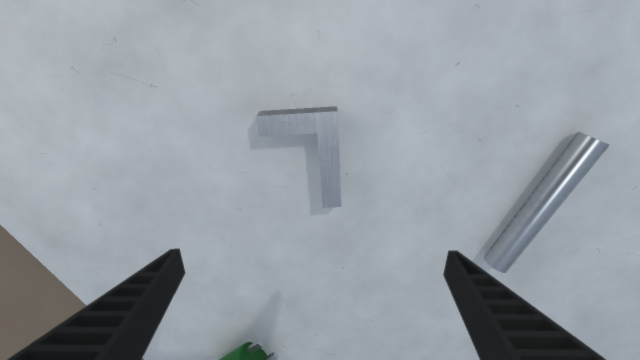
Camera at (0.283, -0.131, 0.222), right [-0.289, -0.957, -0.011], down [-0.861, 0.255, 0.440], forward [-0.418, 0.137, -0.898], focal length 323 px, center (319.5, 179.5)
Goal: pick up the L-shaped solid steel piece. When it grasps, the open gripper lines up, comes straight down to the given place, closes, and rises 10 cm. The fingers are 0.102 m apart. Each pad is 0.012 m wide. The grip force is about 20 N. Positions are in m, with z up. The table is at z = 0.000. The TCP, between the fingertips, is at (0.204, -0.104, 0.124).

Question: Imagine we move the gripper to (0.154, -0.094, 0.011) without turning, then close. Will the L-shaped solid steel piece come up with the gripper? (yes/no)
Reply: no
